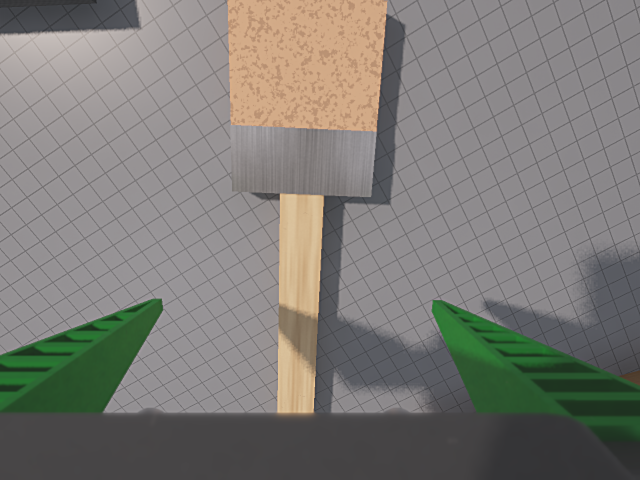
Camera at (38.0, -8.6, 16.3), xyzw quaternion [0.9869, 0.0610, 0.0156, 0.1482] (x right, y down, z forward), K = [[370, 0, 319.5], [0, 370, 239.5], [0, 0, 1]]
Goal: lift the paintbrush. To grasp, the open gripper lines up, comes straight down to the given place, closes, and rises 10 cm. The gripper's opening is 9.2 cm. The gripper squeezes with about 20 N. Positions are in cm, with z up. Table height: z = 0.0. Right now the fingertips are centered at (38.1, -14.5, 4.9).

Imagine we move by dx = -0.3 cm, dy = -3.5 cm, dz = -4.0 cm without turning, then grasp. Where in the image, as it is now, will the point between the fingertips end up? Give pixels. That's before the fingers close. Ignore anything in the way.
(288, 332)

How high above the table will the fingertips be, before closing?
0.9 cm

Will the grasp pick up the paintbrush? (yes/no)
yes

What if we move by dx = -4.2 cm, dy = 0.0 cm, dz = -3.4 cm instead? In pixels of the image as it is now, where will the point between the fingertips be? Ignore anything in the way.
(202, 257)

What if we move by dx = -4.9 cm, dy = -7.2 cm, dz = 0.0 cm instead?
(153, 457)

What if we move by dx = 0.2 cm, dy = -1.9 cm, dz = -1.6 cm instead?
(299, 329)
